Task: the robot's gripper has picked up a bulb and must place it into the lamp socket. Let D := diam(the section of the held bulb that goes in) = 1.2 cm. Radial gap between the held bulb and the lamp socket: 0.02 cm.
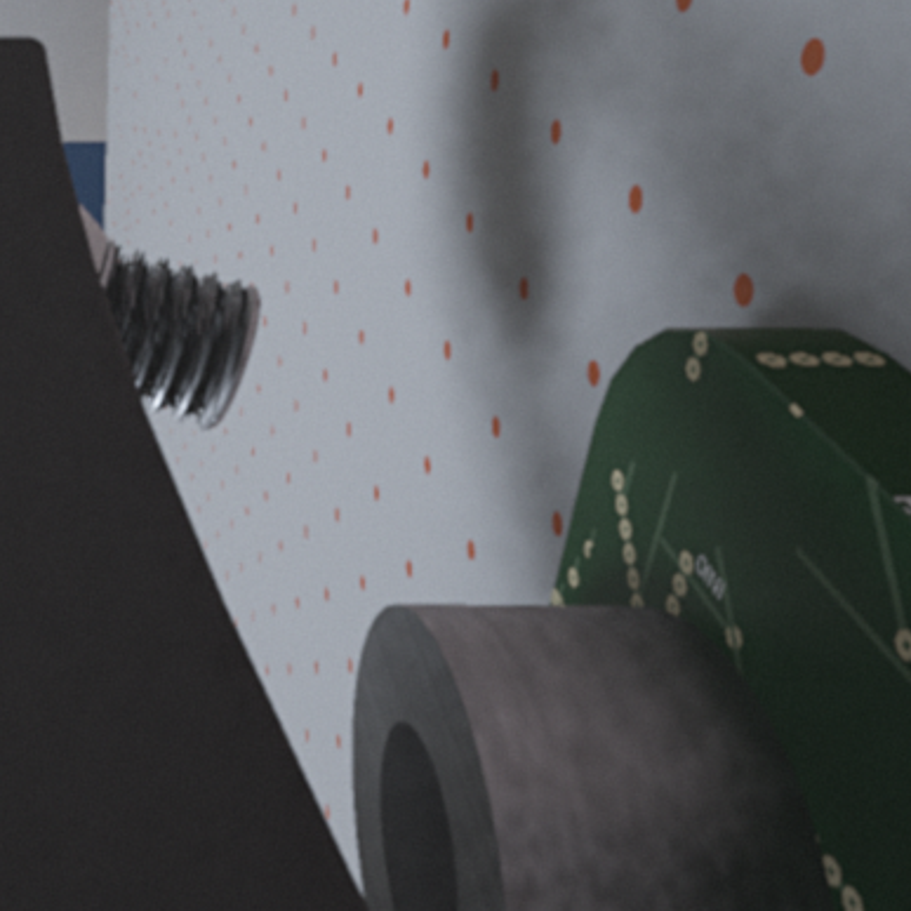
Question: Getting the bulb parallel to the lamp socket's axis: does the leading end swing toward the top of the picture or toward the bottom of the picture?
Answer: up
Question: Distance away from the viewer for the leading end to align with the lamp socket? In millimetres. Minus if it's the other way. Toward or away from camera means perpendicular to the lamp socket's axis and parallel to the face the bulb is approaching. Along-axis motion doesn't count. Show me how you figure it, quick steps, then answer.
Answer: Leading end at [234, 359], lamp socket at [415, 849]
Gap along the axis ≈ 4.2 mm
Pushed straight in, it lands at [290, 359]
Its miss has a component of 91.5 px away from the viewer
Scale that way ≈ 3.97 px/mm
Offset = 91.5 / 3.97 = 23.0 mm
Answer: -23.0
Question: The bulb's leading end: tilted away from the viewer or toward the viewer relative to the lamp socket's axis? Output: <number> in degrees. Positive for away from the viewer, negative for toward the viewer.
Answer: 5
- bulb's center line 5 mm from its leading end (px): [170, 339]
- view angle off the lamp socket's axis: 74 deg
